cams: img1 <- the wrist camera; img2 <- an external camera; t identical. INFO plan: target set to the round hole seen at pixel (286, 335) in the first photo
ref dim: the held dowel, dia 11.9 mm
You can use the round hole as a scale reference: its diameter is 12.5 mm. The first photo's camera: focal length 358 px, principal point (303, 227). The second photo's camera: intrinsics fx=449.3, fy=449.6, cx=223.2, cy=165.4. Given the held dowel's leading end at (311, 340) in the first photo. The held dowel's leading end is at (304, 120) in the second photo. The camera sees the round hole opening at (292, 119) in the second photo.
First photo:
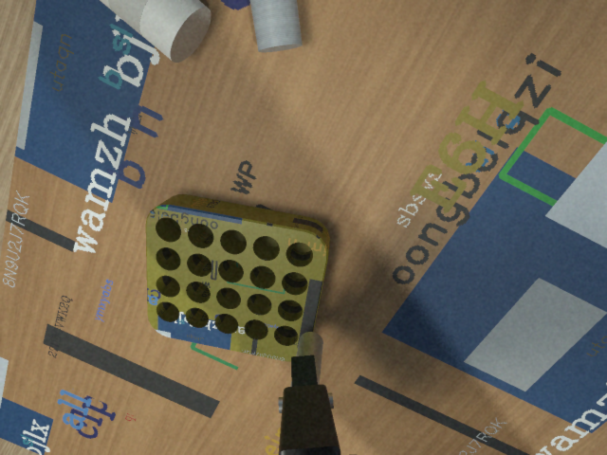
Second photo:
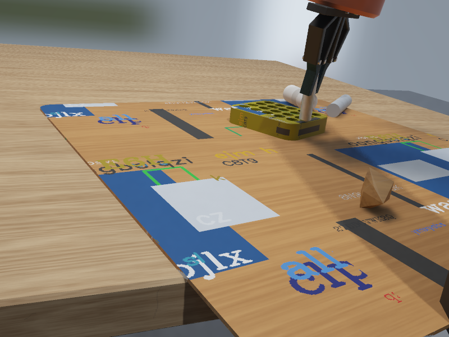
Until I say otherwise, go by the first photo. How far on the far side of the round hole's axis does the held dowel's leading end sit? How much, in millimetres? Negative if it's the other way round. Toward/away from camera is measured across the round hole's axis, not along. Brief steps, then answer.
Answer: The first photo: tip at (311, 340), round hole at (286, 335)
The second photo: tip at (304, 120), round hole at (292, 119)
Let g be the gap along the axis, d the offset away from the first photo's camera, and s the offset to the right in the first photo
s ≈ 12.9 mm
In the first photo it looks -1.0 mm out along the axis: 0.64 g + 0.77 d - 0.04 s = -1.0
In the second photo it looks 0.9 mm out along the axis: 0.98 g - 0.19 d - 0.11 s = 0.9
Solving: g = 1.9 mm, d = -2.2 mm
Final answer: -2.2
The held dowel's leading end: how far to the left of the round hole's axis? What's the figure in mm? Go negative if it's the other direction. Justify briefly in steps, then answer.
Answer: Tip at (311, 340), round hole at (286, 335)
Gap along the axis ≈ 2.0 mm
Pushed straight in, it lands at (311, 337)
Its miss has a component of 25.7 px right
Scale that way ≈ 1.99 px/mm
Offset = 25.7 / 1.99 = 12.9 mm
Final answer: -12.9
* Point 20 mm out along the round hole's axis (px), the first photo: (278, 364)
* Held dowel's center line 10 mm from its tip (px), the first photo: (309, 354)
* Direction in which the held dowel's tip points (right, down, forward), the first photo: [0.11, -0.37, 0.92]
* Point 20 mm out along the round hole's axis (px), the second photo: (295, 99)
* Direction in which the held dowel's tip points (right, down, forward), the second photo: [-0.10, 0.94, 0.33]
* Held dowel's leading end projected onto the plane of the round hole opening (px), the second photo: (304, 122)
